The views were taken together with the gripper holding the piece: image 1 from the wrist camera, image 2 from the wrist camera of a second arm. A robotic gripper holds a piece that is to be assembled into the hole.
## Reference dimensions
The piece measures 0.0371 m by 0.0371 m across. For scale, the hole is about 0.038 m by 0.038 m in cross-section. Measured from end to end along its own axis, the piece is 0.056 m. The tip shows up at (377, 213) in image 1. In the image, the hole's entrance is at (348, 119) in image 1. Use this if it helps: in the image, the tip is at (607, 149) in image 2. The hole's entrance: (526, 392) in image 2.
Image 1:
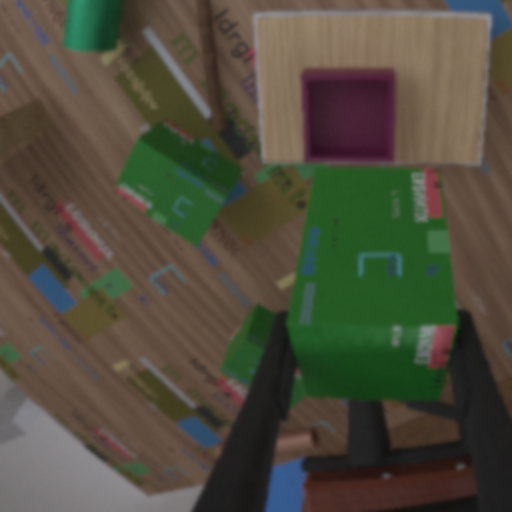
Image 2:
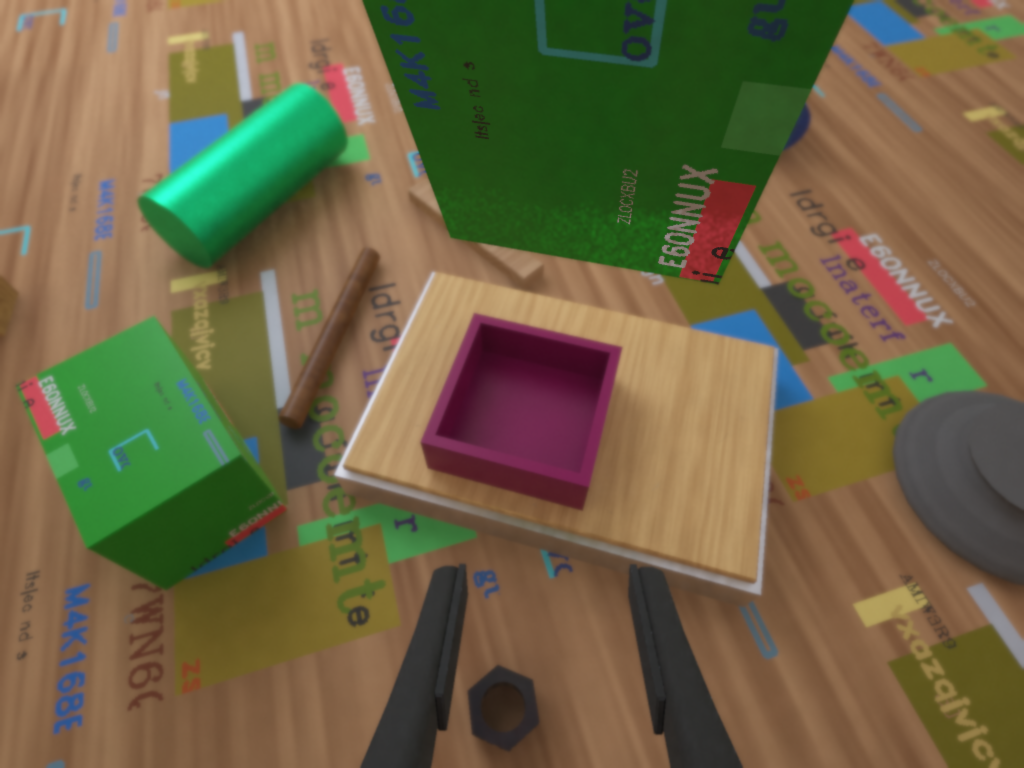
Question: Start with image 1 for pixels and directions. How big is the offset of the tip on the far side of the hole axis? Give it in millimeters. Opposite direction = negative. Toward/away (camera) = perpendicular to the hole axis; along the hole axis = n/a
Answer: 6.2

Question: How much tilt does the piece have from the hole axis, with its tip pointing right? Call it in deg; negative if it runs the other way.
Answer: 1

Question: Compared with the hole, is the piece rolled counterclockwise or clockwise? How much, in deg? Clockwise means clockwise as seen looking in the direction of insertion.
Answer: Counterclockwise, 1 degree

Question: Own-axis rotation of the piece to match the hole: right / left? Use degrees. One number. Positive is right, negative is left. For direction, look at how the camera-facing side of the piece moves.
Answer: 1

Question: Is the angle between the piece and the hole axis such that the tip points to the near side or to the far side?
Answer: Near side

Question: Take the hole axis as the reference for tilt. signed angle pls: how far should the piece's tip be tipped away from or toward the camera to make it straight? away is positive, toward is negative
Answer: +16°
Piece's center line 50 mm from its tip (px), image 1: (373, 347)
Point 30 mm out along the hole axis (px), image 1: (345, 140)
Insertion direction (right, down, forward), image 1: [0.04, -0.37, 0.93]
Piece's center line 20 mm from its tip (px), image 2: (615, 33)
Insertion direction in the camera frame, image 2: [0.00, 0.54, 0.84]
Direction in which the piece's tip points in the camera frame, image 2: [0.10, 0.30, 0.95]
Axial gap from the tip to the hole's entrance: 82.7 mm
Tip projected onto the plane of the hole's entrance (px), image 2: (565, 424)
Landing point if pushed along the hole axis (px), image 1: (374, 133)

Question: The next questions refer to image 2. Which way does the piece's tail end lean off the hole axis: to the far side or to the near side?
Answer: Near side

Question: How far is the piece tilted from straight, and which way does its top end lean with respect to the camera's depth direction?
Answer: 15 degrees, top end toward the camera
